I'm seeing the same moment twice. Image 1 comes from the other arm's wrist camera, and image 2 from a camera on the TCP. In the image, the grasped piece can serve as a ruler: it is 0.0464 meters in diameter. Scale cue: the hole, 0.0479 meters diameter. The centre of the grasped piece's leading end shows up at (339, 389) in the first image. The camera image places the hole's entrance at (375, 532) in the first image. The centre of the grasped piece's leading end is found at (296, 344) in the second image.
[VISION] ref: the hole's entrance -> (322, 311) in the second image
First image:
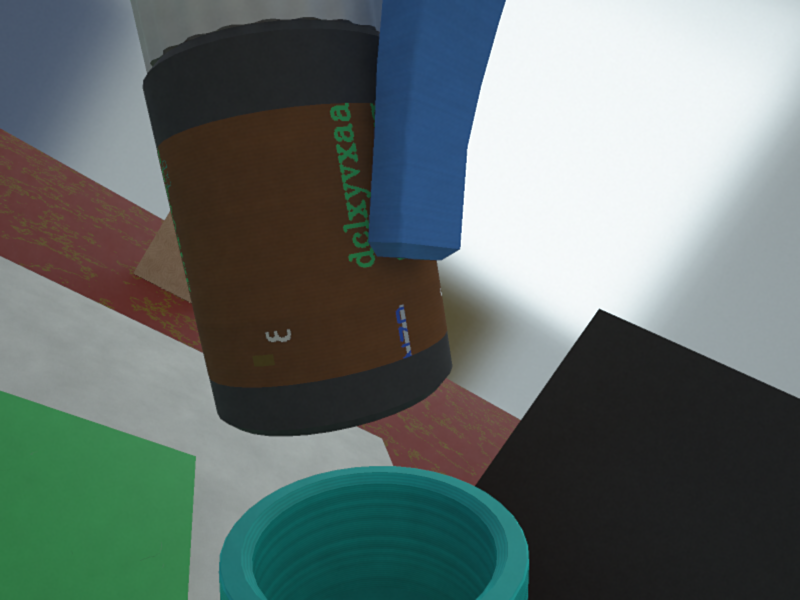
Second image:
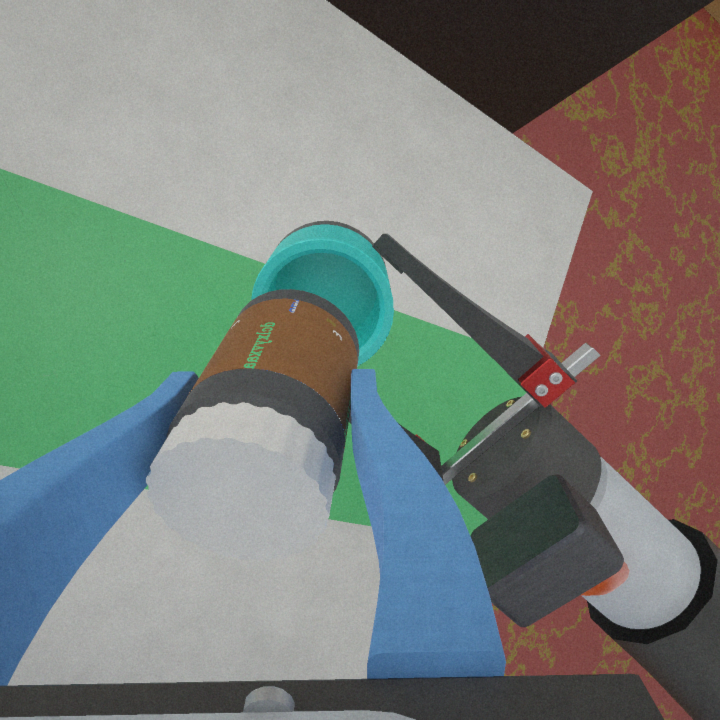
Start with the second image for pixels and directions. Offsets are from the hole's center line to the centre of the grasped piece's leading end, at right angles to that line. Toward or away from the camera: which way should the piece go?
Toward the camera
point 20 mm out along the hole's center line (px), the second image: (319, 329)
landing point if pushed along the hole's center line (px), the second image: (304, 317)
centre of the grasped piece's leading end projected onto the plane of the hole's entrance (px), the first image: (341, 521)
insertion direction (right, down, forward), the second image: [-0.01, -0.45, 0.89]
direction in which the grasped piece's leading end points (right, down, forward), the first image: [0.16, 0.97, 0.15]
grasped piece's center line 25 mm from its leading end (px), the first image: (315, 266)
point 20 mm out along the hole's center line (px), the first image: (374, 437)
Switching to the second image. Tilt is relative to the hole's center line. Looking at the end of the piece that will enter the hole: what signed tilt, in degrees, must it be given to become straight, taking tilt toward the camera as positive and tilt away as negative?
-9°
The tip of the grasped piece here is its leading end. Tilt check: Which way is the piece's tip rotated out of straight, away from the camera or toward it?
The tip is rotated 9° toward the camera.
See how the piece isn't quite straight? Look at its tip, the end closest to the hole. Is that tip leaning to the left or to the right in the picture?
Right
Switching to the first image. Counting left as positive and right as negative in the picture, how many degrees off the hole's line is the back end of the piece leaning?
9°
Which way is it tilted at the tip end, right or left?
right
